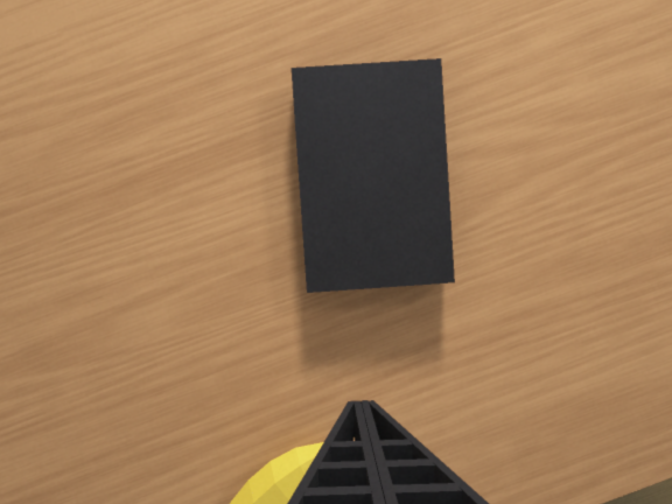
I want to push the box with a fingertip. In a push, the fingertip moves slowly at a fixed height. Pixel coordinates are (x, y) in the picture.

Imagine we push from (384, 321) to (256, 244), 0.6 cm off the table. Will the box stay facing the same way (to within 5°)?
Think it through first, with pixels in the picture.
In the picture, it goes mostly left.
The center of mass is at (371, 180).
The push's line passes below the center of mass.
Pushing left, below the center of mass, turns it clockwise.
Answer: No
